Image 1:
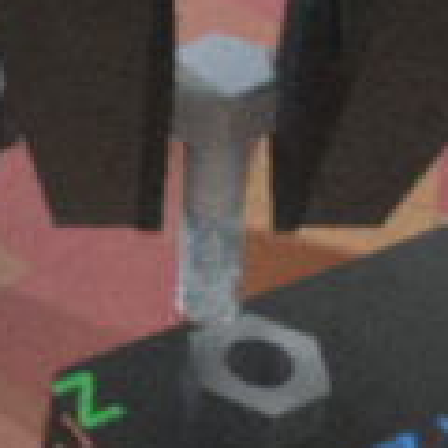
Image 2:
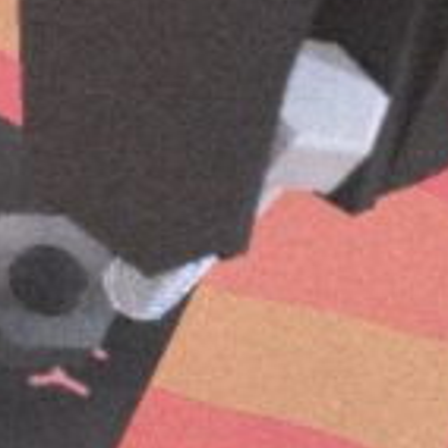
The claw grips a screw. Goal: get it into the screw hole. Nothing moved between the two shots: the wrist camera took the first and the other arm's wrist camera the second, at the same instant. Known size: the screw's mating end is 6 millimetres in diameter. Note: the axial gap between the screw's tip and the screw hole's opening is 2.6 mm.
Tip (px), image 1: x=208, y=304
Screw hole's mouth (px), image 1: x=259, y=362
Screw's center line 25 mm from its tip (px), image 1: x=219, y=90
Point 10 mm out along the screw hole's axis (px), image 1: x=281, y=280
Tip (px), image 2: x=136, y=290
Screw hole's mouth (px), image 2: x=47, y=279
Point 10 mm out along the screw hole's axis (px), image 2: x=83, y=228
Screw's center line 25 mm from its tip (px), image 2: x=295, y=112
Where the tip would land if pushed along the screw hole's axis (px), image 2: x=125, y=302
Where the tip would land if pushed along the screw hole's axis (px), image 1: x=203, y=325
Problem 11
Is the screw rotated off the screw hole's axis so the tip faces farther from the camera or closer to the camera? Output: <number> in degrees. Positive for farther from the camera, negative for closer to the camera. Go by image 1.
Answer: +5.0
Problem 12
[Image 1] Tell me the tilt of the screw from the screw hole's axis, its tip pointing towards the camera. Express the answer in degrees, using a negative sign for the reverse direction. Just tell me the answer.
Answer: -5.0
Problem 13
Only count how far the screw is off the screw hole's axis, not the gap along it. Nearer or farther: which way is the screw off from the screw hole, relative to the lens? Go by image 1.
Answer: Farther
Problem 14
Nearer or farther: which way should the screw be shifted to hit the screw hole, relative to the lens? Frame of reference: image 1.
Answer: Nearer
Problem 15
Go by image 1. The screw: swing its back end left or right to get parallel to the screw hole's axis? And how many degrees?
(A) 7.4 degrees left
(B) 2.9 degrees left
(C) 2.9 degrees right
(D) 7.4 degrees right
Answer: D
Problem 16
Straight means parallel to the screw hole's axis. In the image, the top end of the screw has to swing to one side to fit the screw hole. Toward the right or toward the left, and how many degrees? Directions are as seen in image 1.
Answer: Toward the right, 7.4°
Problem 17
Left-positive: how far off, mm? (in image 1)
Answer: 6.0 mm
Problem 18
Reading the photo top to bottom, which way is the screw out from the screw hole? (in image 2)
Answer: Toward the bottom
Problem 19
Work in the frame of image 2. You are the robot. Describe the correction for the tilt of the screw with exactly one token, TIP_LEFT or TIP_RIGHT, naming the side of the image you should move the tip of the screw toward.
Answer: TIP_RIGHT
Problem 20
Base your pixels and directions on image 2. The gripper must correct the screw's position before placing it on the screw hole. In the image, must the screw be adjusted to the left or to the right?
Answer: To the left
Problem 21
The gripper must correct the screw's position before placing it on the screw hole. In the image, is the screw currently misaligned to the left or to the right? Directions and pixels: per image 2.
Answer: To the right
